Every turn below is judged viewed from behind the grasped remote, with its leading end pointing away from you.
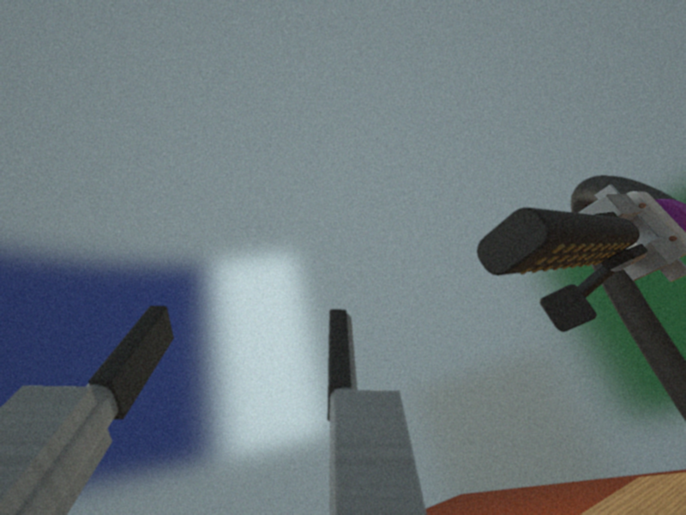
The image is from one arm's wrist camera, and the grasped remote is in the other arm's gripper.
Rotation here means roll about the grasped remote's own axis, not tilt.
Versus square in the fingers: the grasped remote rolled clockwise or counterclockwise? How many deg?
clockwise, 3°
